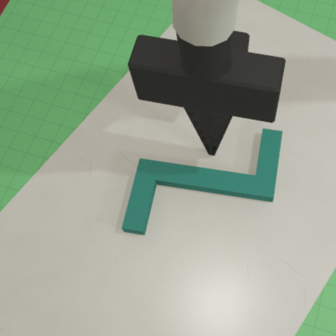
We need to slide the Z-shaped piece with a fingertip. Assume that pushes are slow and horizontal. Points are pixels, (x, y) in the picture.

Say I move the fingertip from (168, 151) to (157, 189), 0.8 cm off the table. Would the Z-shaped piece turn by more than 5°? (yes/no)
yes
